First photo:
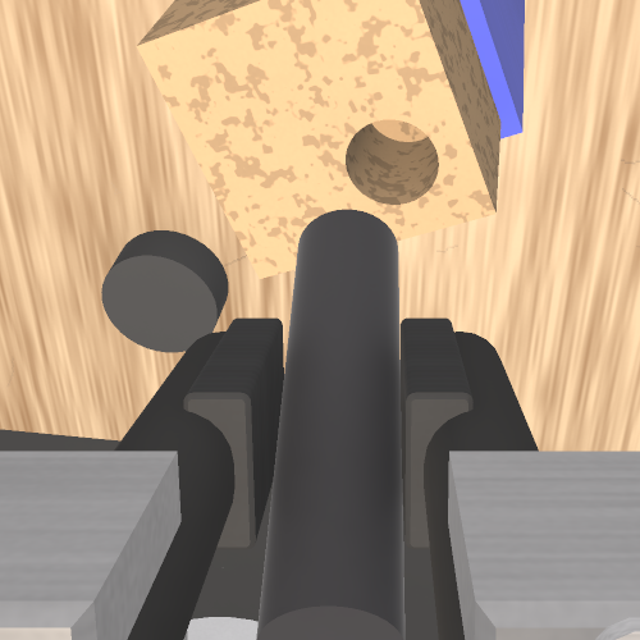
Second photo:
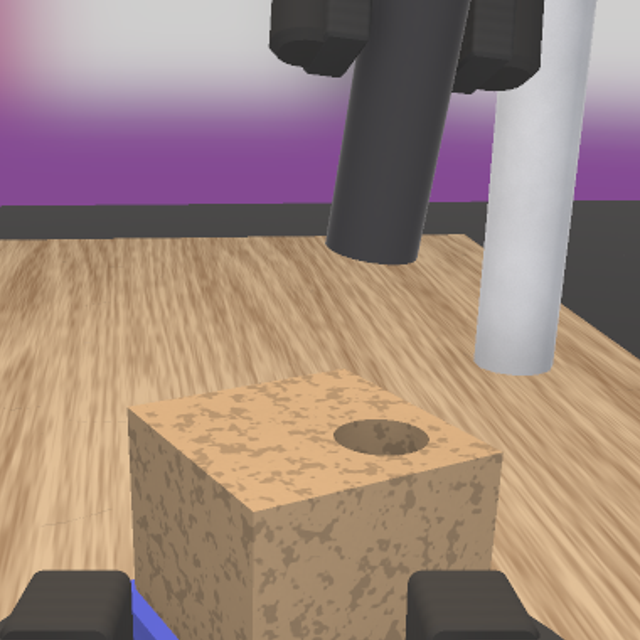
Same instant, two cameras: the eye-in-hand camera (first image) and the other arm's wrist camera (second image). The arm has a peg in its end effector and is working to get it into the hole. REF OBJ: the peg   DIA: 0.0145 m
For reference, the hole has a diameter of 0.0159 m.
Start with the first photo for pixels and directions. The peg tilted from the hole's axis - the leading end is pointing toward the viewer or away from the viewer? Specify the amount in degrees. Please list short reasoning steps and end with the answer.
If it were straight, the peg would be seen about 33° from end-on
It's seen about 37° from end-on
Its back end leans 37 - 33 = 4° away from the viewer, so its leading end points toward the viewer
=> 4° toward

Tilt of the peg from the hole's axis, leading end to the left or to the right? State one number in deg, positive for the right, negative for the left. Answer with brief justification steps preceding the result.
Leading end at (348, 251)
50 mm back along its center line: (336, 527)
If it were straight, that would be at (280, 500)
The difference has a component of 60.6 px to the right
At about 9.38 px/mm, that's 60.6 / 9.38 = 6.5 mm
Its back end leans asin(6.5 / 50) = 7° that way, so its leading end points to the left
=> -7

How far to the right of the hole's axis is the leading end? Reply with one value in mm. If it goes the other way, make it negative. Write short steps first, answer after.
Leading end at (348, 251), hole at (391, 163)
Gap along the axis ≈ 31.0 mm
Pushed straight in, it lands at (374, 154)
Its miss has a component of 19.3 px to the left
Scale that way ≈ 5.93 px/mm
Offset = 19.3 / 5.93 = 3.3 mm
=> -3.3

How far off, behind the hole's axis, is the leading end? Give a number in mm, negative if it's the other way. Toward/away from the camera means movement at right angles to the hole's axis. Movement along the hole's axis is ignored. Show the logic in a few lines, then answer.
The first photo: leading end at (348, 251), hole at (391, 163)
The second photo: leading end at (371, 249), hole at (381, 436)
Let g be the gap along the axis, d the offset away from the first photo's camera, and s the offset to the right in the first photo
s ≈ -3.2 mm
In the first photo it looks 13.6 mm out along the axis: 0.46 g + 0.89 d + 0.02 s = 13.6
In the second photo it looks 29.0 mm out along the axis: 0.93 g - 0.38 d + 0.01 s = 29.0
Solving: g = 31.0 mm, d = -0.6 mm
=> -0.6
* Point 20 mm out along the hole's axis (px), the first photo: (377, 222)
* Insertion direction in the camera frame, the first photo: [0.11, -0.60, 0.79]
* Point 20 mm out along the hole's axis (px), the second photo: (388, 320)
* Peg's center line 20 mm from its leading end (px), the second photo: (395, 118)
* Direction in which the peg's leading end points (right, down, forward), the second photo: [-0.14, 0.88, 0.45]
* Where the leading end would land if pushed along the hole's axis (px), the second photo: (361, 434)
